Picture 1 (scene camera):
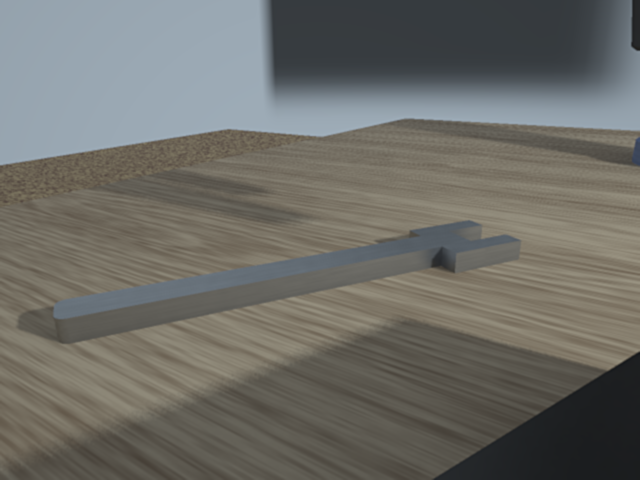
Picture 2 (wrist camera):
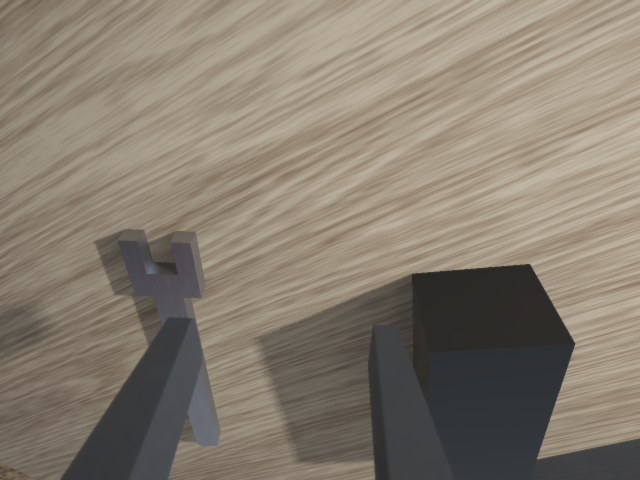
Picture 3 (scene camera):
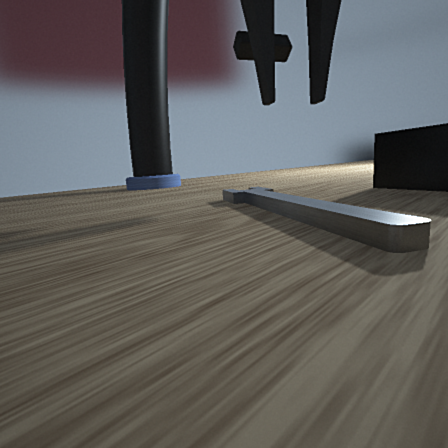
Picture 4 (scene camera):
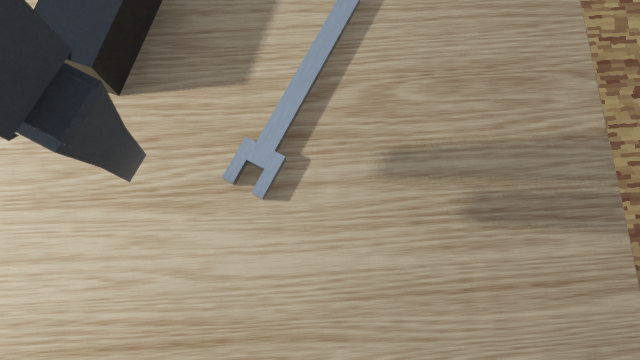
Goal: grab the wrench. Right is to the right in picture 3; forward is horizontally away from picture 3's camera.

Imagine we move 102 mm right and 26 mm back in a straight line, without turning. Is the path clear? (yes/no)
yes
